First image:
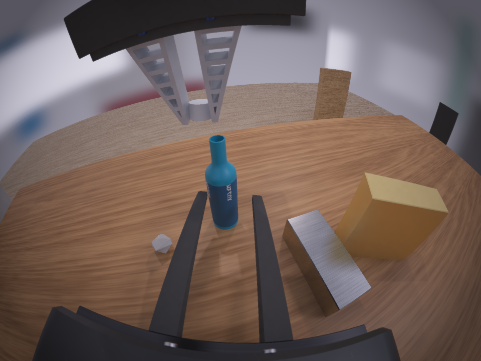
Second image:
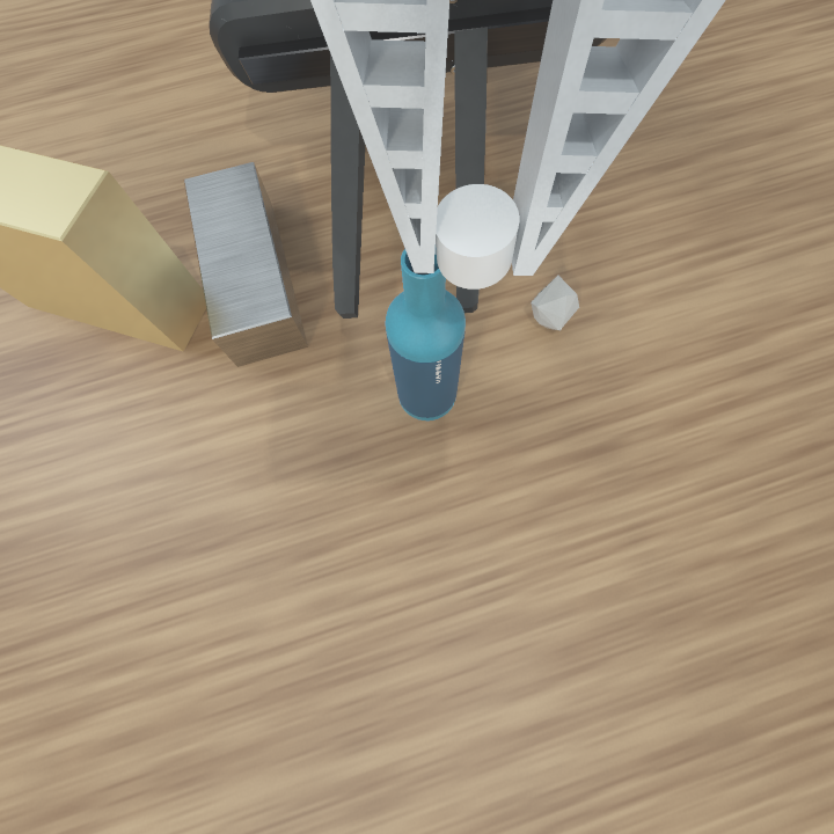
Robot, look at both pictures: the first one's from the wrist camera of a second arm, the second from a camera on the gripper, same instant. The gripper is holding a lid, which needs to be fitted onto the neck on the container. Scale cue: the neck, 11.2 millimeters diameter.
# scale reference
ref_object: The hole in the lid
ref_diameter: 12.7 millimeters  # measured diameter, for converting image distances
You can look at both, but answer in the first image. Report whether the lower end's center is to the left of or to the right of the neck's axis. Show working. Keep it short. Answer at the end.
Lower end at (201, 117), neck at (217, 138)
Gap along the axis ≈ 12.2 mm
Pushed straight on, it lands at (203, 133)
Its miss has a component of 13.2 px left
Scale that way ≈ 1.43 px/mm
Offset = 13.2 / 1.43 = 9.2 mm
So: left
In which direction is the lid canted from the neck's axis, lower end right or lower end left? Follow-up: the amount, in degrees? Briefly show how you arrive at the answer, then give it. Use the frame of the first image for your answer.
Lower end at (201, 117)
10 mm back along its center line: (200, 103)
If it were straight, that would be at (199, 104)
The difference has a component of 1.0 px right
At about 1.49 px/mm, that's 1.0 / 1.49 = 0.7 mm
Its upper end leans asin(0.7 / 10) = 4° that way, so its lower end points left
So: left, 4 degrees
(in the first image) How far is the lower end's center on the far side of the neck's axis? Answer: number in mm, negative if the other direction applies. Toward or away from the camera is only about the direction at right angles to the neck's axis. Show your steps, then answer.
The first image: lower end at (201, 117), neck at (217, 138)
The second image: lower end at (474, 256), neck at (423, 258)
Let g be the gap along the axis, d the offset away from the first image's camera, and s the offset to the right in the first image
s ≈ -9.2 mm
In the first image it looks 15.6 mm out along the axis: 0.88 g + 0.47 d + 0.02 s = 15.6
In the second image it looks 0.2 mm out along the axis: 0.61 g - 0.78 d - 0.12 s = 0.2
Solving: g = 12.2 mm, d = 10.7 mm
So: +10.7
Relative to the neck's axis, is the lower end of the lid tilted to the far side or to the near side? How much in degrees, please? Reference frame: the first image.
near side, 3 degrees
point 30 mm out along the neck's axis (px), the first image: (213, 95)
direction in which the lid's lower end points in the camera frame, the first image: [-0.03, 0.81, 0.59]
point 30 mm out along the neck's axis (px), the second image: (420, 152)
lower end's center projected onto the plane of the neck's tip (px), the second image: (469, 289)
